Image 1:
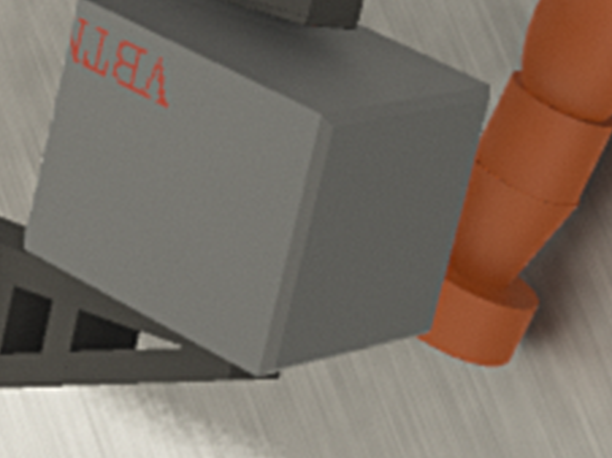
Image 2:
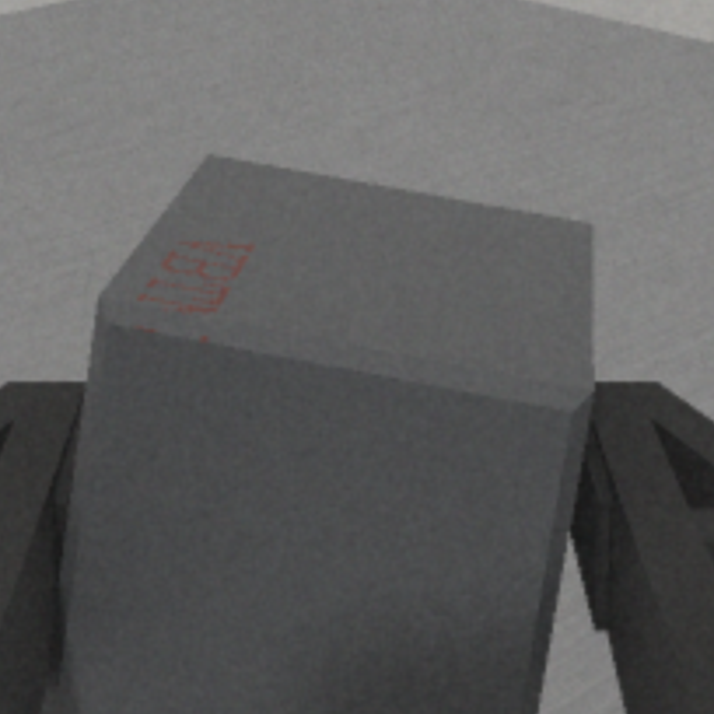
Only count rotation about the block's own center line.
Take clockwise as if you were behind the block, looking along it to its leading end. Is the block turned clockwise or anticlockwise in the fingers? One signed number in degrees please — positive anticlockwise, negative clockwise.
-9

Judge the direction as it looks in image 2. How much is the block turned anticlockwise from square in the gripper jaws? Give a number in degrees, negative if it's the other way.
-9

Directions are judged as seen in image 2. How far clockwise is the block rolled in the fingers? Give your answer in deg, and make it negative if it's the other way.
9
